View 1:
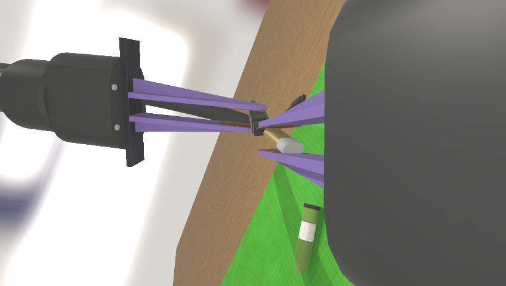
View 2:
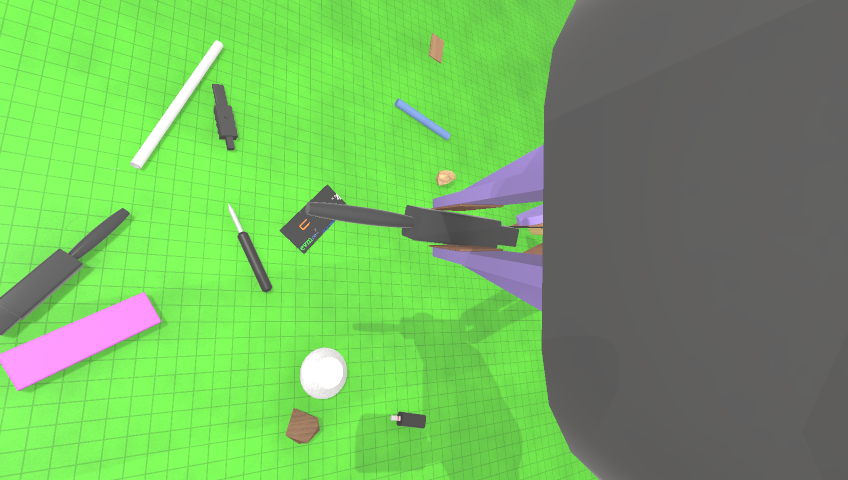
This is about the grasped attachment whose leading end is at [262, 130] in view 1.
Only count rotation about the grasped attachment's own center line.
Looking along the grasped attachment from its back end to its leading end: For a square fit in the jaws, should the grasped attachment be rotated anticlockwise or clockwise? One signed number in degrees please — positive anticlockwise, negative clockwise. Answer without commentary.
9
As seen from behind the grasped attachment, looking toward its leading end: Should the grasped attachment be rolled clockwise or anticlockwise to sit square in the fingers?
anticlockwise
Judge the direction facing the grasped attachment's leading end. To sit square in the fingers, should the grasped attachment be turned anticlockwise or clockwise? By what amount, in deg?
clockwise, 9°
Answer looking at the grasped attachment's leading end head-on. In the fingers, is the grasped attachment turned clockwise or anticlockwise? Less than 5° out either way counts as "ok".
anticlockwise
